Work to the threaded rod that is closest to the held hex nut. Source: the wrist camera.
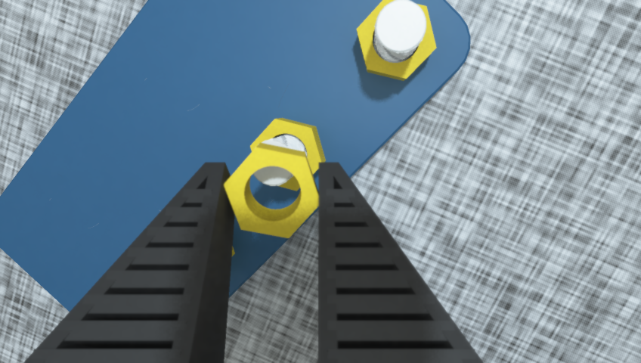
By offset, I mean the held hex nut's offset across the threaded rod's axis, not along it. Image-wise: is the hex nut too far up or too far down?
Too far down
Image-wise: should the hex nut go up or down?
Up
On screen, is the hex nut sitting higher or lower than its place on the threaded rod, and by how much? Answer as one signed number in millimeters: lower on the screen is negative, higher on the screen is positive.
-5 mm
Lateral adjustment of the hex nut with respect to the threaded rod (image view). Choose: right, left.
Left
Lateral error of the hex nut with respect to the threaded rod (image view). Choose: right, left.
Right
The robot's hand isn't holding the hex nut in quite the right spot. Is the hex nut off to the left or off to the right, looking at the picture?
It's off to the right.
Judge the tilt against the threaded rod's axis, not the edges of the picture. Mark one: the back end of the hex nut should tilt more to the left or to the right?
left
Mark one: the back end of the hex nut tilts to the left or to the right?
right
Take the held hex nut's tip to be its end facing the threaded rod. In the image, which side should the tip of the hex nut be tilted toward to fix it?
Right
